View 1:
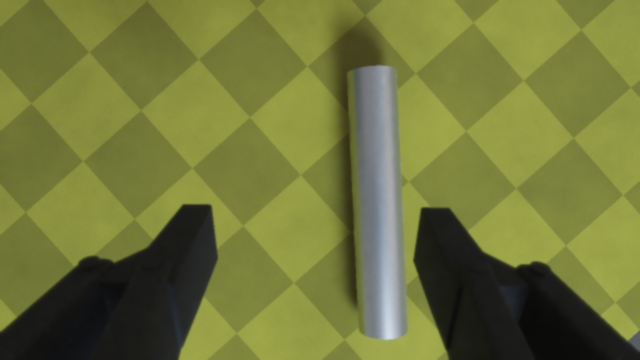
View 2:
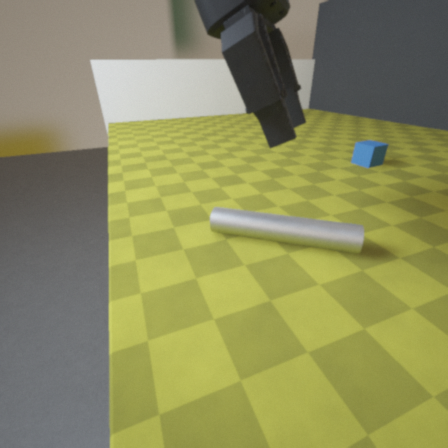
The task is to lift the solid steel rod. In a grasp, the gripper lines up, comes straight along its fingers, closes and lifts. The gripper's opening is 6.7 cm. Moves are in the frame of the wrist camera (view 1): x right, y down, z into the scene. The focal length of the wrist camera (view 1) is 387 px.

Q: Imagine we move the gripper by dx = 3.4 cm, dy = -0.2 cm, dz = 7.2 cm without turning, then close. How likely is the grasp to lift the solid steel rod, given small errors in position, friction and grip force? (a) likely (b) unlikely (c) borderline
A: c

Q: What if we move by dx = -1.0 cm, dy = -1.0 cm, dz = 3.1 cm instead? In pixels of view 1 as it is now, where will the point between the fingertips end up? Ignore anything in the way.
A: (293, 200)

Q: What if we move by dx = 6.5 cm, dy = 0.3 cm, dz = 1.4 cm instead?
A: (491, 237)

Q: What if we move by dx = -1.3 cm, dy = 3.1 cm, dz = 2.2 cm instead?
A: (284, 307)

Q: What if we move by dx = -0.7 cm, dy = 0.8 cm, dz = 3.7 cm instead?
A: (301, 242)

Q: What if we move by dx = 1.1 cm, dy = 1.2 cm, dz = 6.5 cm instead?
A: (339, 239)

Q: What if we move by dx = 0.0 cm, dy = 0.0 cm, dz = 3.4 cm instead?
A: (316, 223)

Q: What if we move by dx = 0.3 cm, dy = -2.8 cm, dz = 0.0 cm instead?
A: (324, 150)
